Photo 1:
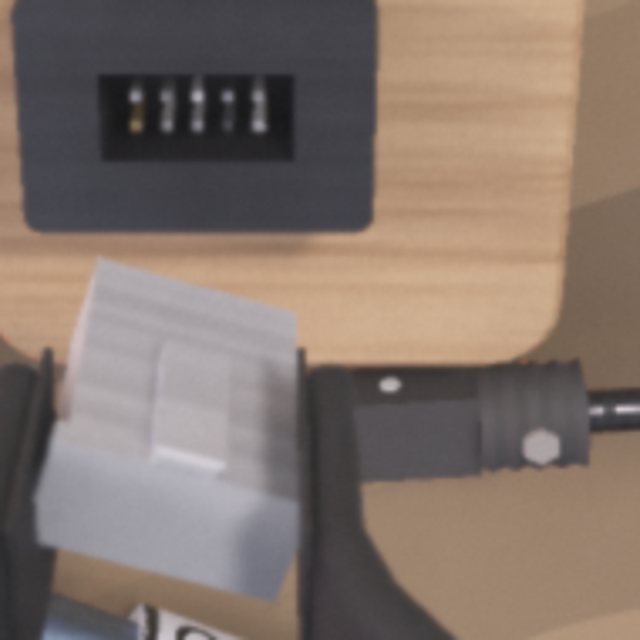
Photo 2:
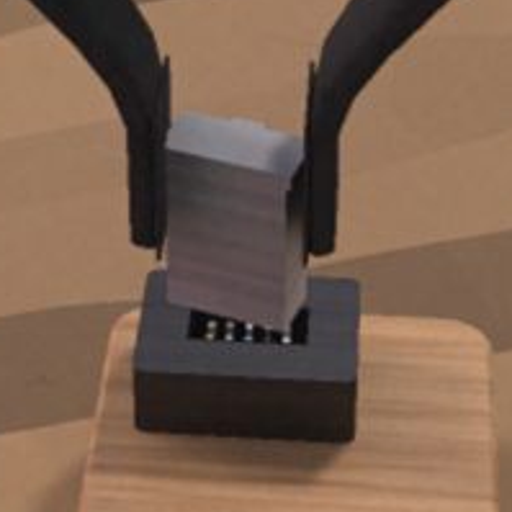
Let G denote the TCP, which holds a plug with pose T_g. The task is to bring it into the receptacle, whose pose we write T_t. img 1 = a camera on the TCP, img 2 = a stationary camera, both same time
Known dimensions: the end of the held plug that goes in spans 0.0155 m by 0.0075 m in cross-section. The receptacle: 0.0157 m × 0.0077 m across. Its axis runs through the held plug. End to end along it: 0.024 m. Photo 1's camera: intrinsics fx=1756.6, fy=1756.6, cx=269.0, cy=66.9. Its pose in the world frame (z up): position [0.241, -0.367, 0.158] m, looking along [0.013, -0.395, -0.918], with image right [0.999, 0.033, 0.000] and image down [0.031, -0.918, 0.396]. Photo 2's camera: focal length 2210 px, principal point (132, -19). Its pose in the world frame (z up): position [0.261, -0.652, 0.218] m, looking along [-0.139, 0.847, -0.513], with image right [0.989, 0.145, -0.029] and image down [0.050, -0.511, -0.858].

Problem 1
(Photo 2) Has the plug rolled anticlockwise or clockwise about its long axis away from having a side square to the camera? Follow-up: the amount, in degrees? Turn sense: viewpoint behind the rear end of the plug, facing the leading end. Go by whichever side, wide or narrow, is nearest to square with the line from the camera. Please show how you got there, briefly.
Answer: Across its leading end, its midline runs from (179, 285) to (295, 315)
Square to the camera, that would run from (174, 300) to (299, 300)
So it's rolled about 22° clockwise
Final answer: Clockwise, 22°
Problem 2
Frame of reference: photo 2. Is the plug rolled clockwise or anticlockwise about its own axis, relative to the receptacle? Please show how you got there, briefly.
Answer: Across its leading end, its midline runs from (179, 285) to (295, 315)
Matched to the receptacle, that would run from (174, 297) to (299, 303)
So it's rolled about 18° clockwise
Final answer: Clockwise
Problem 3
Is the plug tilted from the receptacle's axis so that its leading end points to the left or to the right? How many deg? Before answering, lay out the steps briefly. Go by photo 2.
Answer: Leading end at (236, 300)
20 mm back along its center line: (236, 169)
If it were straight, that would be at (236, 169)
The difference has a component of 0.0 px to the right
At about 8.38 px/mm, that's 0.0 / 8.38 = 0.0 mm
Its rear end leans asin(0.0 / 20) = 0° that way
Final answer: 0°
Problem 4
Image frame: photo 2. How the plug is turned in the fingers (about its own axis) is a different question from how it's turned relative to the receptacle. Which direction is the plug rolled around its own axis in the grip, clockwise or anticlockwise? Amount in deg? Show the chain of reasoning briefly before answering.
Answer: Across its leading end, its midline runs from (179, 285) to (295, 315)
Square in the fingers, that would run from (174, 297) to (299, 303)
So it's rolled about 18° clockwise
Final answer: Clockwise, 18°
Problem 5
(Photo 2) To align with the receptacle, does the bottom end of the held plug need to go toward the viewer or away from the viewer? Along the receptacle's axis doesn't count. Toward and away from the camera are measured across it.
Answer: Away
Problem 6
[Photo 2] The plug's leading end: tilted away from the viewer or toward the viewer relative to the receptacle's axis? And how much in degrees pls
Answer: 0°
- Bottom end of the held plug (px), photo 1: (184, 324)
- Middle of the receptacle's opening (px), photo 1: (196, 118)
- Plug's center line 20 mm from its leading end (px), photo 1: (170, 485)
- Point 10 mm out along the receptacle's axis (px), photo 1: (191, 175)
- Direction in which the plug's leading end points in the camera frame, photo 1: [0.00, -0.40, 0.92]
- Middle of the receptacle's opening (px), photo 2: (248, 323)
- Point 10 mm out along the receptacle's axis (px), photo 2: (248, 263)
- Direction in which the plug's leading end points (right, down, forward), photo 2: [0.03, 0.86, 0.51]
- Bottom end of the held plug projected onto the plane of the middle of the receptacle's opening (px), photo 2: (237, 380)
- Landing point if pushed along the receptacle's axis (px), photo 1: (191, 241)
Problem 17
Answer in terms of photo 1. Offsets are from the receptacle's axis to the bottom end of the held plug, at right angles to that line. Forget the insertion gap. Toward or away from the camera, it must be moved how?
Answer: Toward the camera
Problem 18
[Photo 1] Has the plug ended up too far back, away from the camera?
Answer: Yes
